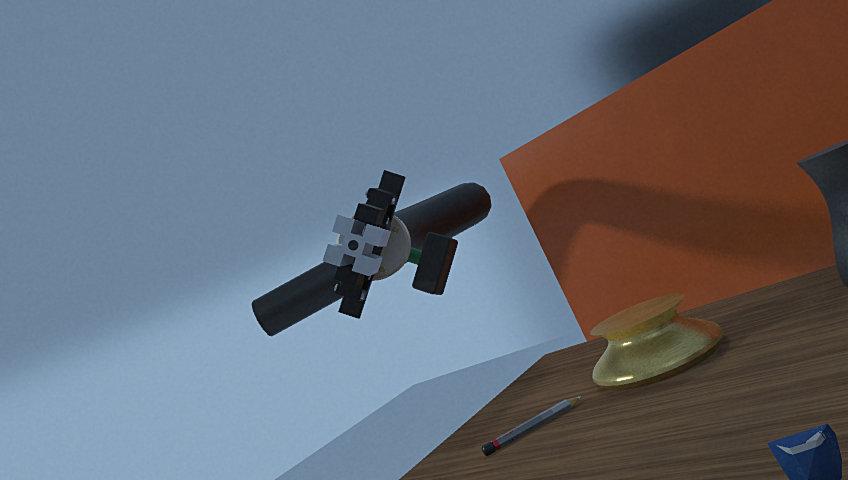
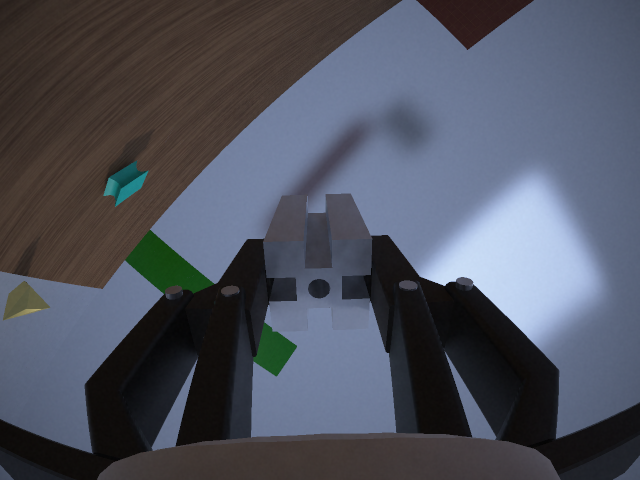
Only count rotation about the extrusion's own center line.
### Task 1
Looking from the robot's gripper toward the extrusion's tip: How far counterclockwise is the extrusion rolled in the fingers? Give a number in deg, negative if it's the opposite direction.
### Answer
0
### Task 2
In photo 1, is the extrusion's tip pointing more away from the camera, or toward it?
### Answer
toward
